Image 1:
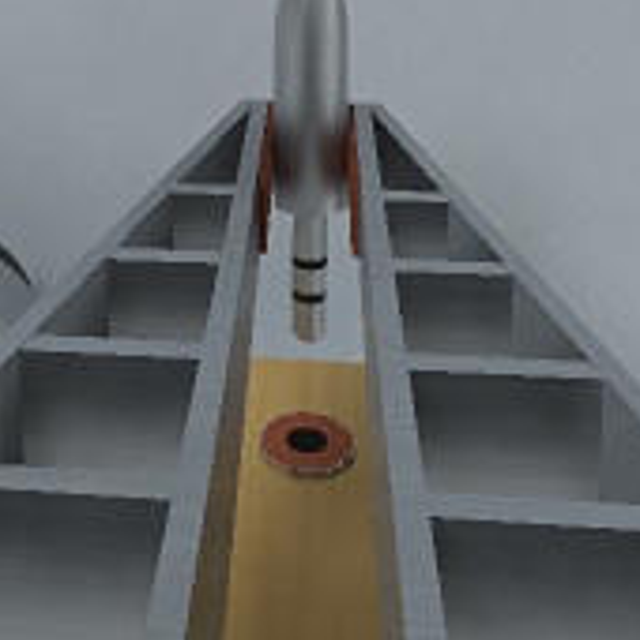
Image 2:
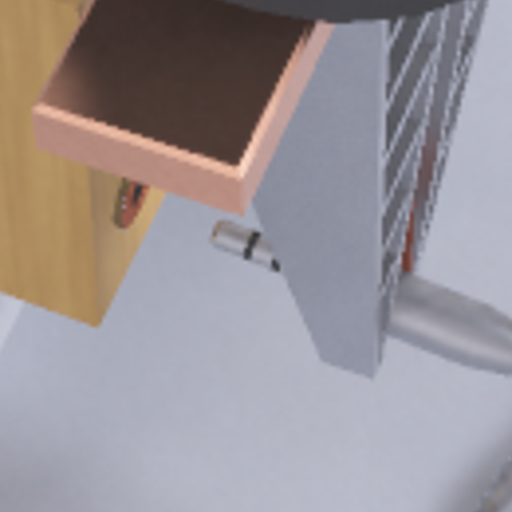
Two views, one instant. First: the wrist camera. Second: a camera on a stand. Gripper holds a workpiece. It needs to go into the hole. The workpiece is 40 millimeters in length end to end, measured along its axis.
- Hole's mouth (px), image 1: [306, 440]
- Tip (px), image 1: [308, 336]
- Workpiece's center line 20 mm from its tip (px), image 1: [310, 145]
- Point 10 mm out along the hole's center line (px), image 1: [307, 347]
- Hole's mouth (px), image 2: [138, 190]
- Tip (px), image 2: [214, 230]
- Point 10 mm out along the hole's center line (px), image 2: [218, 218]
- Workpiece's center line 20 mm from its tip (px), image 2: [375, 295]
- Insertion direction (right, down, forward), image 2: [-0.93, -0.32, 0.16]
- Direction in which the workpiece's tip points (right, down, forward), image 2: [-0.93, -0.36, 0.11]
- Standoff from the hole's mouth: 10 mm
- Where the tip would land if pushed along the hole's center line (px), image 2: [138, 203]
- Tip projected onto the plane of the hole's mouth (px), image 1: [308, 423]

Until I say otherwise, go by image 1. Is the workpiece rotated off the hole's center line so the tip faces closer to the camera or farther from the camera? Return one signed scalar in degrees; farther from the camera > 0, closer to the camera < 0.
-4

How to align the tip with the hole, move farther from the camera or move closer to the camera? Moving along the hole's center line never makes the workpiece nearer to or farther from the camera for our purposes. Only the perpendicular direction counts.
Closer

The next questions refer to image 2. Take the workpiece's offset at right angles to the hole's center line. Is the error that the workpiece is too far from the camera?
Yes
